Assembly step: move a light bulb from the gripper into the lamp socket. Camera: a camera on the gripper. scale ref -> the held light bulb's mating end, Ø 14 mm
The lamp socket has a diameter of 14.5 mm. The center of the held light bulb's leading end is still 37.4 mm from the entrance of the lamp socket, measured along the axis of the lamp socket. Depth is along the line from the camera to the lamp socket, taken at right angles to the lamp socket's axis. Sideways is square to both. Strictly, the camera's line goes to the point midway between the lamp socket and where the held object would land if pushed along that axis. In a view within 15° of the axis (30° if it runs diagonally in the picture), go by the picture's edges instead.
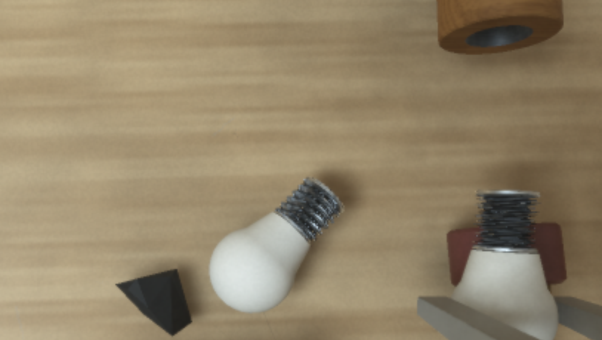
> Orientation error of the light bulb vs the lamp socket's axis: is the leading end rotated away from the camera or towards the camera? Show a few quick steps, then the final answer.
If it were straight, the light bulb would be seen about 84° from end-on
It's seen about 87° from end-on
Its tail end leans 87 - 84 = 3° away from the camera, so its leading end points towards the camera
Answer: towards
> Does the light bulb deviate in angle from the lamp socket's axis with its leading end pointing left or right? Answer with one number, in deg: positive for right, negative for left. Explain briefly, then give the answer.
Leading end at (507, 191)
20 mm back along its center line: (503, 277)
If it were straight, that would be at (511, 278)
The difference has a component of 8.1 px left
At about 4.89 px/mm, that's 8.1 / 4.89 = 1.7 mm
Its tail end leans asin(1.7 / 20) = 5° that way, so its leading end points right
Answer: 5
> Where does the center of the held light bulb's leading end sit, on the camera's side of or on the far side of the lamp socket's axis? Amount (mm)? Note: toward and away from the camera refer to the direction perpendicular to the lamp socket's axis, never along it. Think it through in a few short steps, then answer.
Leading end at (507, 191), lamp socket at (498, 36)
Gap along the axis ≈ 37.4 mm
Pushed straight in, it lands at (500, 34)
Its miss has a component of 1.5 px towards the camera
Scale that way ≈ 1.34 px/mm
Offset = 1.5 / 1.34 = 1.1 mm
Answer: 1.1 mm to the camera's side
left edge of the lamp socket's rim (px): (465, 41)
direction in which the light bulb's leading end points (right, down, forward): [0.05, -1.00, 0.01]
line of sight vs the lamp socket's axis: 72°
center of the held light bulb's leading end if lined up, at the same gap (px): (505, 192)
